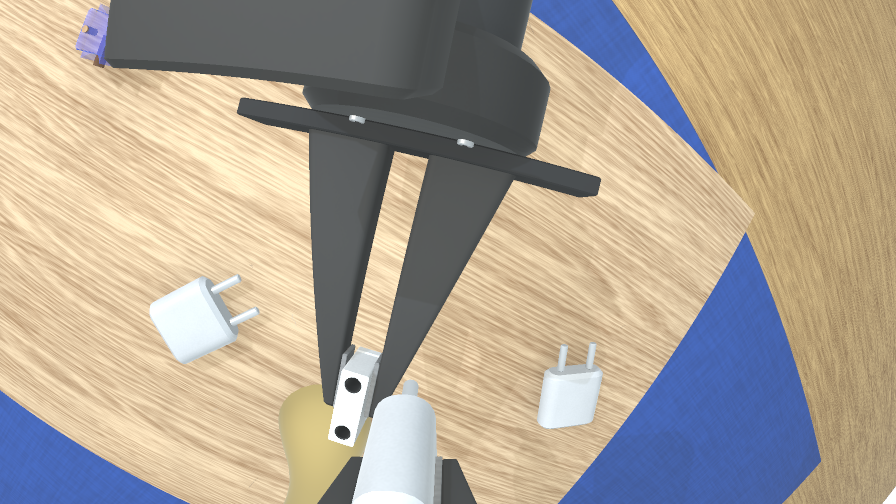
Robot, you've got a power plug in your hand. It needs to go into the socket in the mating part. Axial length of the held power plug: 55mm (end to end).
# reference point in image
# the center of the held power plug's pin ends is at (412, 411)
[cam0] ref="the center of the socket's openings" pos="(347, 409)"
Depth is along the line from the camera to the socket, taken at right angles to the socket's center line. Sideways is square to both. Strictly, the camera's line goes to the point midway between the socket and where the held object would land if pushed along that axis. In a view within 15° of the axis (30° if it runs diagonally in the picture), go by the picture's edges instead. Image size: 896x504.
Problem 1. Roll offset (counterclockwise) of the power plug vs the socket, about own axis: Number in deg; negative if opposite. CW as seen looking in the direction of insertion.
+16

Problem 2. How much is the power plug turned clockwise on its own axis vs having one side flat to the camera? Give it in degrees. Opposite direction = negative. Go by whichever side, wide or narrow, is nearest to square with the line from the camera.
-8

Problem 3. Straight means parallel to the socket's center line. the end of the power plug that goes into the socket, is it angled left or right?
left

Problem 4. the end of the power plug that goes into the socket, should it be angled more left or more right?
right

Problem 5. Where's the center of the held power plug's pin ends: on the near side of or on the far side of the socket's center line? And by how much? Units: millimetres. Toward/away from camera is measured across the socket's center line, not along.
16 mm to the near side

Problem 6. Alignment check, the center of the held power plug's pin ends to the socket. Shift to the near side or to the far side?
far side

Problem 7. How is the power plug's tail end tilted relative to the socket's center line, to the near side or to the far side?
far side

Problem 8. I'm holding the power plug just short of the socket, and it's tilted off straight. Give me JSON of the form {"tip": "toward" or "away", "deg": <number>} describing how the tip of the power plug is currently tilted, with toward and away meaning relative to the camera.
{"tip": "toward", "deg": 6}
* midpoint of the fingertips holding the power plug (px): (405, 472)
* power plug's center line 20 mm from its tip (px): (407, 454)
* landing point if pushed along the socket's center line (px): (417, 395)
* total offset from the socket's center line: 25 mm
